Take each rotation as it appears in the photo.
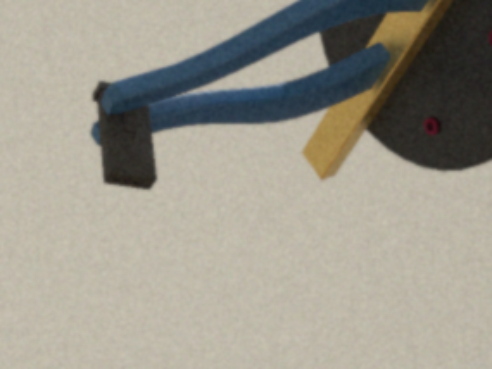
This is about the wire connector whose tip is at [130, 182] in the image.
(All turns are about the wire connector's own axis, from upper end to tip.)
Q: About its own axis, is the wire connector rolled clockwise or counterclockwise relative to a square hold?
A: clockwise
